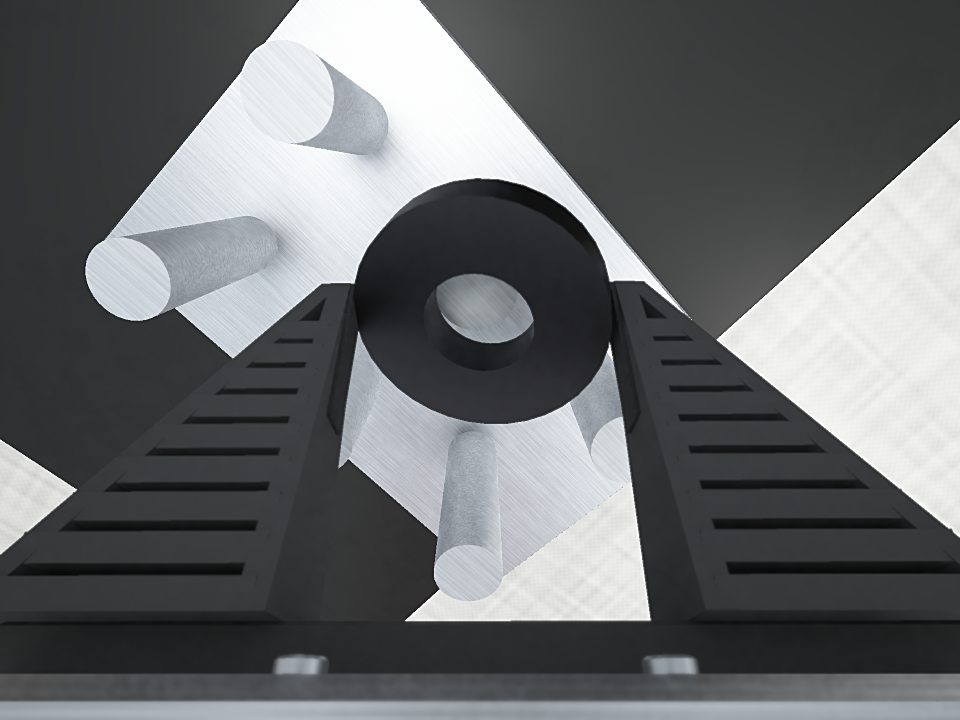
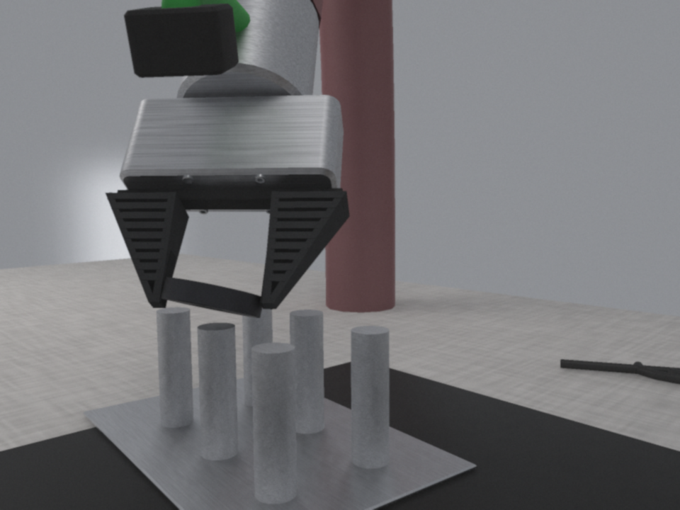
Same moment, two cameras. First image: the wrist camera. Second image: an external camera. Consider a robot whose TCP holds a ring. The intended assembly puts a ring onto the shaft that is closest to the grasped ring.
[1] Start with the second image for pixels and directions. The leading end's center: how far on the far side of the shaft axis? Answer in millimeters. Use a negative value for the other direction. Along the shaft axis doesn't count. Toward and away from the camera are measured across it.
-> 1

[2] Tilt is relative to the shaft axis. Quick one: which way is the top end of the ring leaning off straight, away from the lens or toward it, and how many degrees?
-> Away from the lens, 12°

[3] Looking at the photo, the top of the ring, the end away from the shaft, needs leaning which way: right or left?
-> left

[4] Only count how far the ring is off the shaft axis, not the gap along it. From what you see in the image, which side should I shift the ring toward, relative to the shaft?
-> The right

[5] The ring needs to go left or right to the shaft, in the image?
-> Right
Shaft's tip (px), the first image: (476, 290)
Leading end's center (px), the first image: (486, 299)
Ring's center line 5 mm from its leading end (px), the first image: (482, 313)
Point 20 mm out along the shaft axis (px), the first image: (474, 316)
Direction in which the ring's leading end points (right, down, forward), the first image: [0.18, -0.56, 0.81]
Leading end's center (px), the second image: (211, 308)
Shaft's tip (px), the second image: (216, 326)
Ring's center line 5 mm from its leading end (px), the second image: (213, 297)
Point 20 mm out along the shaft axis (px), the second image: (215, 280)
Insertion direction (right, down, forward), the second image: [0.01, 0.99, 0.10]
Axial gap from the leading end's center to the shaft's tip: 8 mm
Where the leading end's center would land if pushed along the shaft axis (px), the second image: (211, 326)
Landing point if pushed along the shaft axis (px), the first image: (486, 290)

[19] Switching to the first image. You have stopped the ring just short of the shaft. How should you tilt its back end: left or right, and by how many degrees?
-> Right, 10°

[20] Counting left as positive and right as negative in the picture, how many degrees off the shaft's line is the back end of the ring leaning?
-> 10°
